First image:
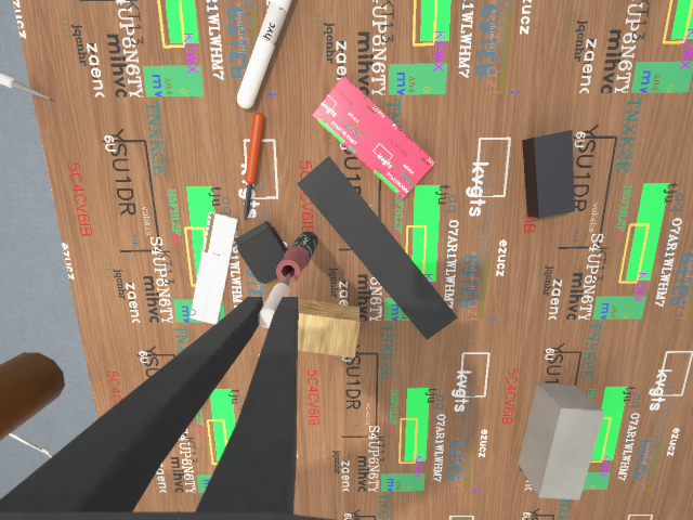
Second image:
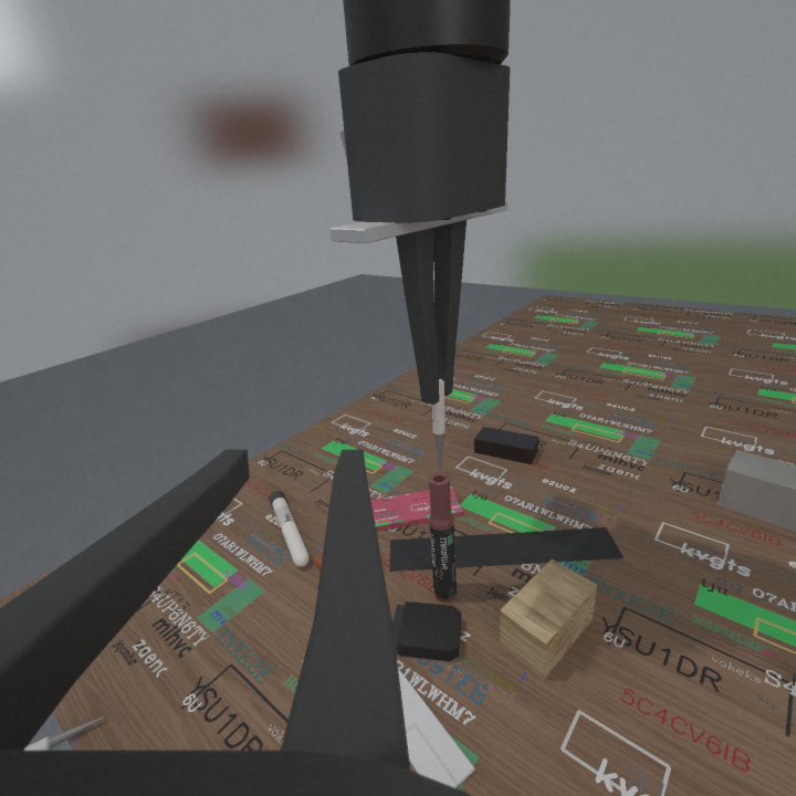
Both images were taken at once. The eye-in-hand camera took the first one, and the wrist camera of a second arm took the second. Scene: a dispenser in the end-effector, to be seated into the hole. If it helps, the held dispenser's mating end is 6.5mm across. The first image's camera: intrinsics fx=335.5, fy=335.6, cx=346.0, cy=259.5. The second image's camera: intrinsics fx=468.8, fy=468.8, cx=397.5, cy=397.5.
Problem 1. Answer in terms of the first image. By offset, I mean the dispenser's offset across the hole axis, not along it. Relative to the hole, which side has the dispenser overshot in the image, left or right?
Right

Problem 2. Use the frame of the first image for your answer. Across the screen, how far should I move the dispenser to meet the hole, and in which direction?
1.7 mm to the left

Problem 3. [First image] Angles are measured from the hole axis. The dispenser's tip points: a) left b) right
a
